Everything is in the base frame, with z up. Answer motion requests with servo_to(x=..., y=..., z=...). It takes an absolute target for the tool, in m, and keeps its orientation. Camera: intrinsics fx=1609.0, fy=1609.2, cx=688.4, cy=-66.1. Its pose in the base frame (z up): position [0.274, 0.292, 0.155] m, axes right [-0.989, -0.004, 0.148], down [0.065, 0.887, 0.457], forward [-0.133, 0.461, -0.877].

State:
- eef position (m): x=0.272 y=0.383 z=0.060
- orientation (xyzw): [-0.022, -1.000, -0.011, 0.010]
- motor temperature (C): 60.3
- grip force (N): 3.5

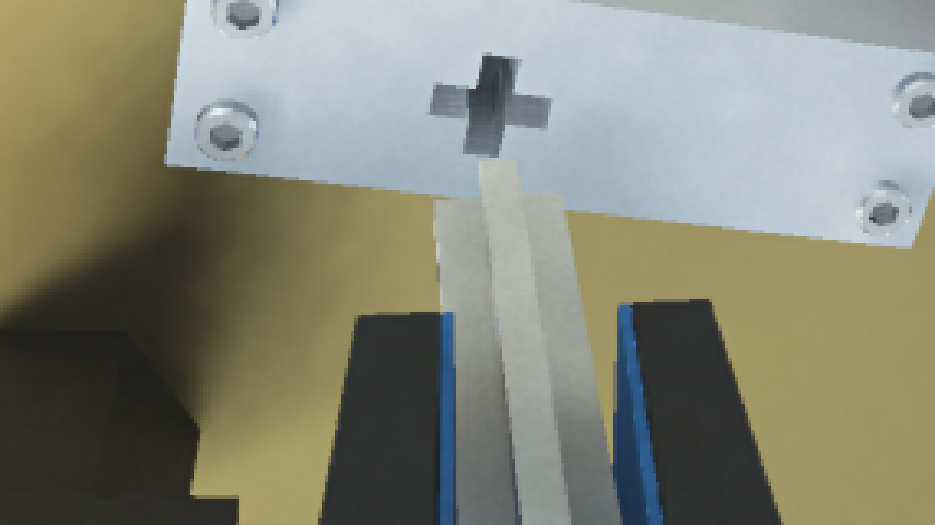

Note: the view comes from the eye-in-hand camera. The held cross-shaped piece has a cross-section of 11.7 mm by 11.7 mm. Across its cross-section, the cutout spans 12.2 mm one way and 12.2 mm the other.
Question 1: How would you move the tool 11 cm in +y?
servo_to(x=0.272, y=0.493, z=0.060)
